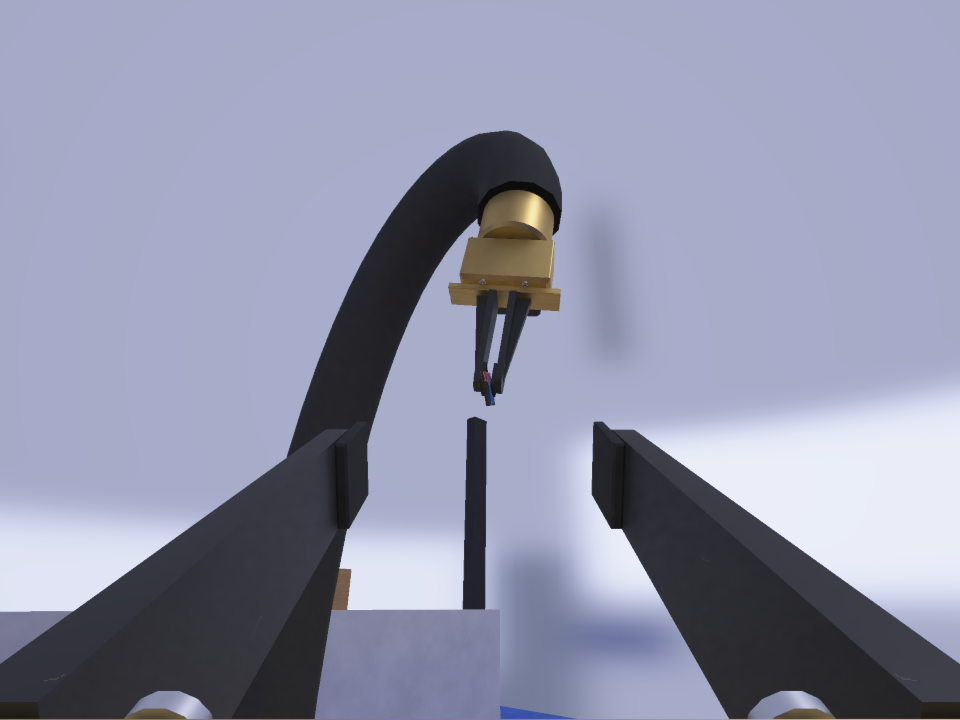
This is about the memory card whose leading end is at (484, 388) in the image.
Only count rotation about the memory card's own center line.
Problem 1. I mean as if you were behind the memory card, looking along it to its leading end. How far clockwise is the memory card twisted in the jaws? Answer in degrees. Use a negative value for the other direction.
+14
